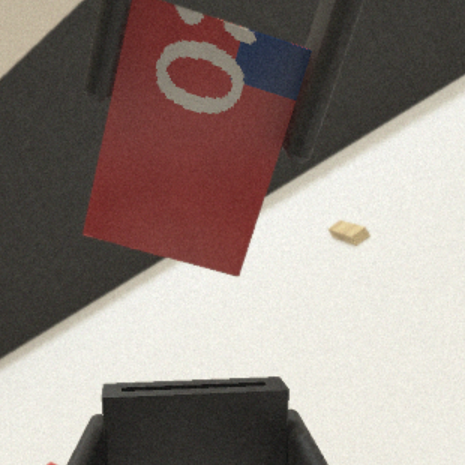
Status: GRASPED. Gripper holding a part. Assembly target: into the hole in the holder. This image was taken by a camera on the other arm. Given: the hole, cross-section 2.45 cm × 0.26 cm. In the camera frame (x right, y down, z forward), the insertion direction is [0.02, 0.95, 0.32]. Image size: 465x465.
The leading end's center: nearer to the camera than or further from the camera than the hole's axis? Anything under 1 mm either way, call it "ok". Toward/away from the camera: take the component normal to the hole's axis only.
Nearer

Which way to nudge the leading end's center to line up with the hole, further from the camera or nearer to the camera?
Further

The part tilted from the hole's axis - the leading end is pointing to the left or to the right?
Left

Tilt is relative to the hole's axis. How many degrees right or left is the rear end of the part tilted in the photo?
17° right.

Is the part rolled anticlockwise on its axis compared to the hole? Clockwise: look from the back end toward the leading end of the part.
No

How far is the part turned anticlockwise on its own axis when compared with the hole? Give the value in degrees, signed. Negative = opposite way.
-2

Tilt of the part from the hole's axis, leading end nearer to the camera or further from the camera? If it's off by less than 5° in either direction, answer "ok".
Further

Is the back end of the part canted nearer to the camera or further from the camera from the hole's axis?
Nearer
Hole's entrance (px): (194, 386)
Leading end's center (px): (162, 254)
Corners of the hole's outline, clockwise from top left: (121, 387), (264, 381), (267, 385), (121, 391)
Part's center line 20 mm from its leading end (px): (199, 116)
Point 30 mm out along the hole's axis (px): (190, 201)
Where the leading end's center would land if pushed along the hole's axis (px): (166, 399)
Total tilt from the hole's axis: 20°
